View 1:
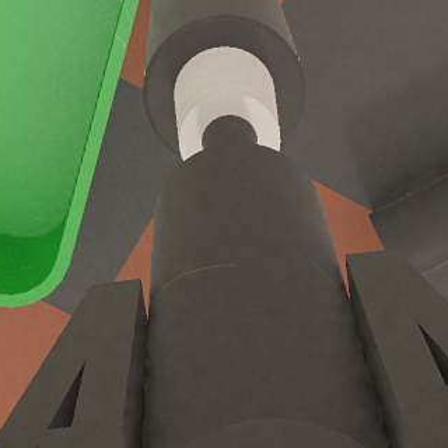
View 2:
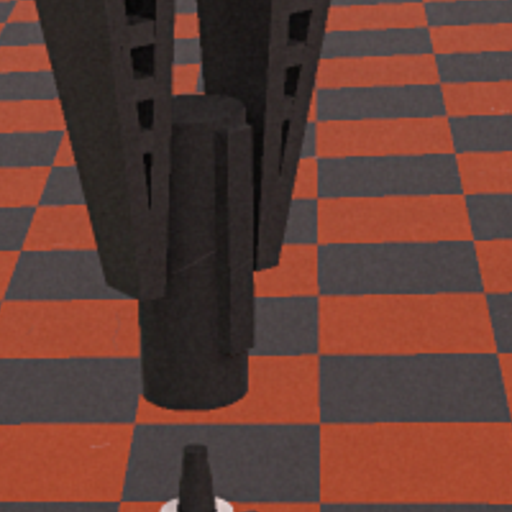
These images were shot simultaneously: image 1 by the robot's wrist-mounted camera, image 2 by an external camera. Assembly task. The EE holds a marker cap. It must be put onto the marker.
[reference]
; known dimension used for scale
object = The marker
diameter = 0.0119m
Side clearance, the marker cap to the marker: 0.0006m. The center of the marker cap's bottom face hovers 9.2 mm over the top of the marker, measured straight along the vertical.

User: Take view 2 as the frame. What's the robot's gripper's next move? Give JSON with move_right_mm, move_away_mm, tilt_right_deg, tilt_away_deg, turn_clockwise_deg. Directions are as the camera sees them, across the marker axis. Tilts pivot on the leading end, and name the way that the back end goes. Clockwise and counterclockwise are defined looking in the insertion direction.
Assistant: {"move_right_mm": -0.1, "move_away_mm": 0.2, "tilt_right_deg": 0, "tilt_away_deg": 0, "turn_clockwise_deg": 0}
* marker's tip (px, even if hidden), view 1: [233, 178]
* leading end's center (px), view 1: [238, 220]
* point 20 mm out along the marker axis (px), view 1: [245, 274]
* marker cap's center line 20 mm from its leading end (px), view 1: [250, 334]
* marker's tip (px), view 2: [195, 448]
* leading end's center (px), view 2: [194, 391]
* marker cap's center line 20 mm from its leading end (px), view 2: [191, 261]
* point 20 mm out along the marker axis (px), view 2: [192, 321]
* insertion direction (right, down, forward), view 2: [0.10, 0.91, 0.41]
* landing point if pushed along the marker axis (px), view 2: [195, 449]
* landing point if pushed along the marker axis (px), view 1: [233, 181]

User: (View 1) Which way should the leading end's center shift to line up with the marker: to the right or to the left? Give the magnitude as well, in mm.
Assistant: right, 0.1 mm
